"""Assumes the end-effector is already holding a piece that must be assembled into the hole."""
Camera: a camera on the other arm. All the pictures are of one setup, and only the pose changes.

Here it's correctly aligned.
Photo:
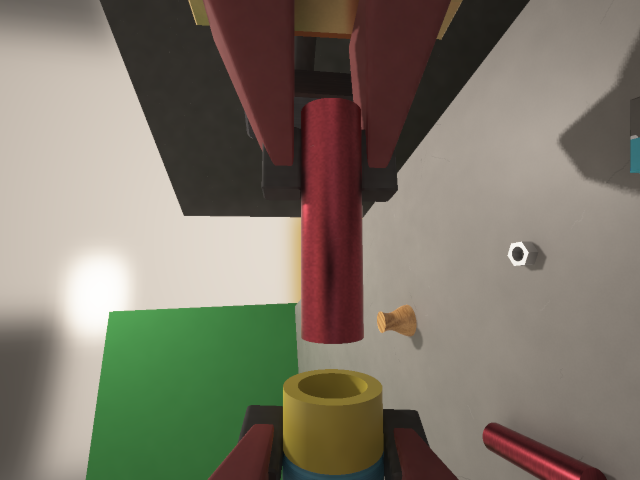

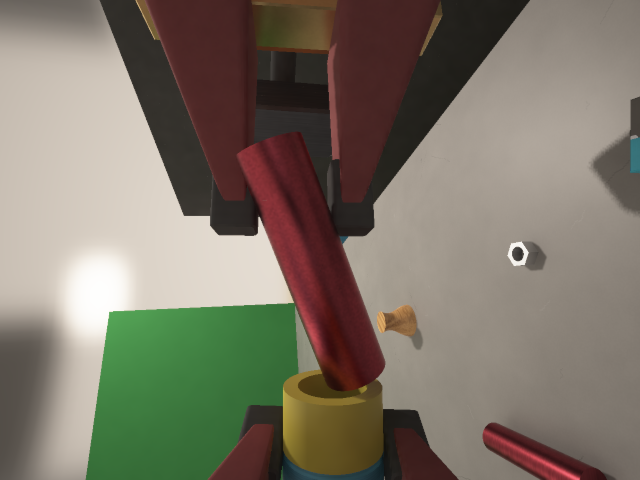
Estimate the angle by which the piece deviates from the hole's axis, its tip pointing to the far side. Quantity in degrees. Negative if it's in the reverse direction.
14

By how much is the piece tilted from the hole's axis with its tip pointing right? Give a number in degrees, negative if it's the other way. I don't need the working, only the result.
19

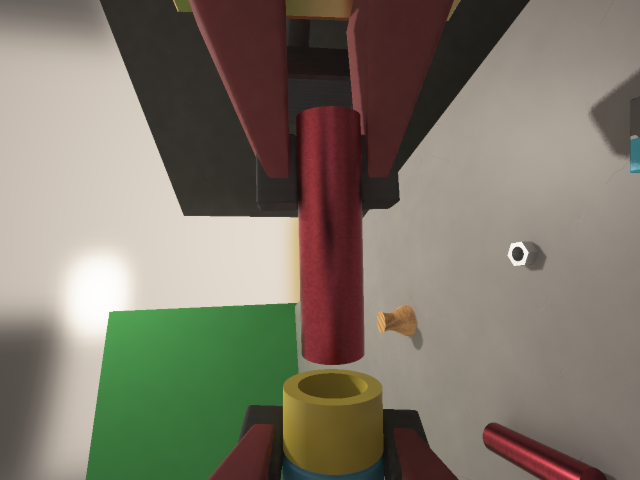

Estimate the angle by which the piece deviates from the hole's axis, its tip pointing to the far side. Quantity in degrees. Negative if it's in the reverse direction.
6

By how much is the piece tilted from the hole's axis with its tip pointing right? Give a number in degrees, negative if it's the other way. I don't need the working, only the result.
1
